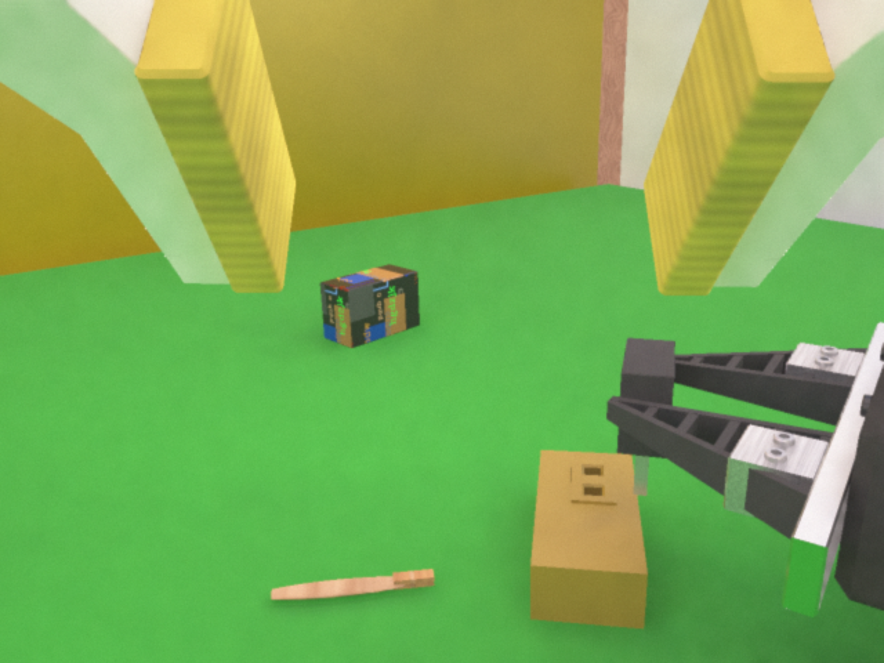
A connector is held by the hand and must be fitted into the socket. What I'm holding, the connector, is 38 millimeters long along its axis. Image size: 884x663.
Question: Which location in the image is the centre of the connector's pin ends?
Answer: (641, 480)

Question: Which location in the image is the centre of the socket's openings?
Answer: (593, 479)

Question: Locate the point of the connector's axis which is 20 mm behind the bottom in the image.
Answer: (645, 416)

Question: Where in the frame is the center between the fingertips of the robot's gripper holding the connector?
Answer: (631, 385)

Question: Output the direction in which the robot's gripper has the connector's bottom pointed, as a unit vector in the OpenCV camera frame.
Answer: [0.03, 0.93, 0.35]

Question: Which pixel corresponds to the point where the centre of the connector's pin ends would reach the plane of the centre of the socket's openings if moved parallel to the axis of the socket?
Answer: (639, 510)

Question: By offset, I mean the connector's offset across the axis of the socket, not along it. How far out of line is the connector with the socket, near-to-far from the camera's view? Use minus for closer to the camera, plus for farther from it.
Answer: -15 mm

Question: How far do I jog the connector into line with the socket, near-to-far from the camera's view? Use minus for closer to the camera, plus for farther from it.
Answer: +15 mm

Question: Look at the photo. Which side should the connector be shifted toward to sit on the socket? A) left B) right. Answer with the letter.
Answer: A

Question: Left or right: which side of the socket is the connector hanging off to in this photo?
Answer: right

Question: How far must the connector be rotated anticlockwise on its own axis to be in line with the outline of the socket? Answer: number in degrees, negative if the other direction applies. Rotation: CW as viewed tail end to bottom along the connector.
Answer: +6.6

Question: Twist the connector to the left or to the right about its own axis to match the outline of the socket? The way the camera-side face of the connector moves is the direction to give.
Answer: right

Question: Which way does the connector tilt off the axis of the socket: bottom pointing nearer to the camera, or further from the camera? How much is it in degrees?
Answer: 1.5 deg further

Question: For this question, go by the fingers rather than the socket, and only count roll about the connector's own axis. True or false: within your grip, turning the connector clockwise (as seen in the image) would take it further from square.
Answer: False

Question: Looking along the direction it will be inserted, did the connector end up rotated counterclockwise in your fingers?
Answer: Yes

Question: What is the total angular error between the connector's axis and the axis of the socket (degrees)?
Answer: 1.5
